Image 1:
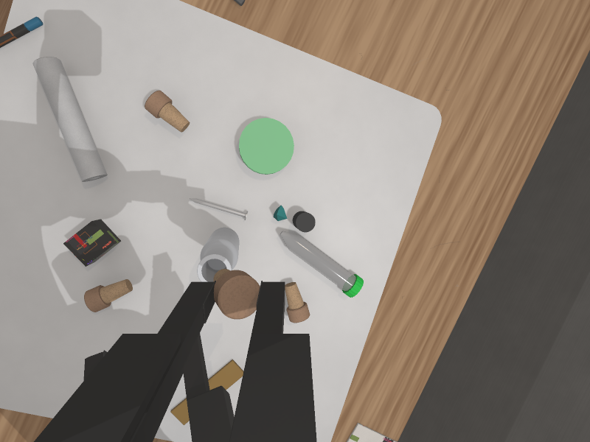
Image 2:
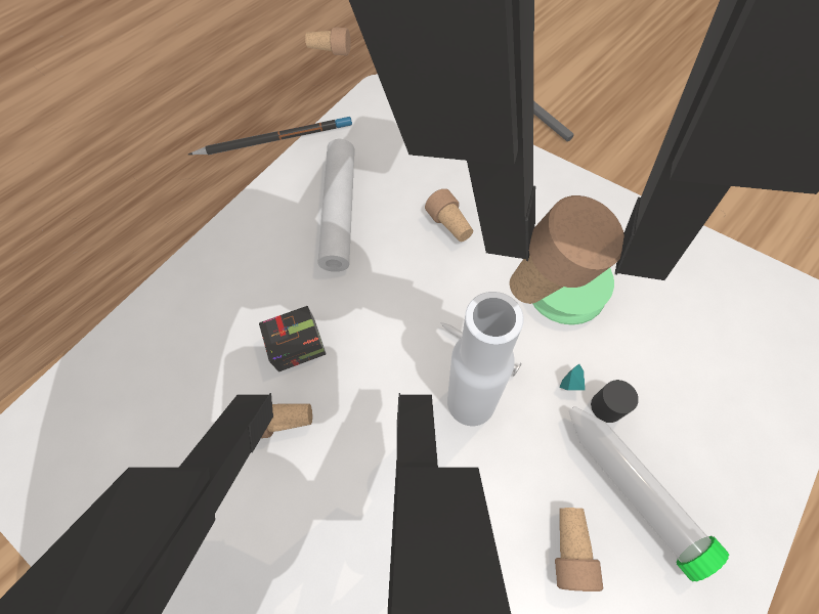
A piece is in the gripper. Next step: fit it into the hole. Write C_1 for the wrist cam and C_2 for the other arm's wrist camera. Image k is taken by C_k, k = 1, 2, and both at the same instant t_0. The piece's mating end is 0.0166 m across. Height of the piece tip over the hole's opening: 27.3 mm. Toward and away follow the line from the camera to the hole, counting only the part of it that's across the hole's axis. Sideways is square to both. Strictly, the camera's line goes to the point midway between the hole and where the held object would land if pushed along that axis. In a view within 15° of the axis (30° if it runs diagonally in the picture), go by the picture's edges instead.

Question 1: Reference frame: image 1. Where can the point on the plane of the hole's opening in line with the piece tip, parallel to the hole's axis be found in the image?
(226,268)

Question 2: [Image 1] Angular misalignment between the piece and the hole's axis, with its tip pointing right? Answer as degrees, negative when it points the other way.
-16

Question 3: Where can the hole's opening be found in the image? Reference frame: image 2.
(494,316)

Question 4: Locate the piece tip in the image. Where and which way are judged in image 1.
(224,279)

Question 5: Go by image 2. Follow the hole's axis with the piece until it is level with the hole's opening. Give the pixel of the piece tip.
(514,319)

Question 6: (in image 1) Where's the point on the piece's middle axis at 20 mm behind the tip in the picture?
(231,287)

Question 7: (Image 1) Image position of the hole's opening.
(214,271)

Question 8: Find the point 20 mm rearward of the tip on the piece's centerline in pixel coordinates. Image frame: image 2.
(554,261)

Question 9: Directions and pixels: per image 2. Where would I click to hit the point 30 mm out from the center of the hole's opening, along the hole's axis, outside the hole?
(504,280)

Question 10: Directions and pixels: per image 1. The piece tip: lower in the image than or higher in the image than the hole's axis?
Higher

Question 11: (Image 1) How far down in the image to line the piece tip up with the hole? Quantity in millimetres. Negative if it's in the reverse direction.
1.2

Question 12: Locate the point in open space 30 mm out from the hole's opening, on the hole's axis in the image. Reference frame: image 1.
(210,282)

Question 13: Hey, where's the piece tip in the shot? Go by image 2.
(526,286)
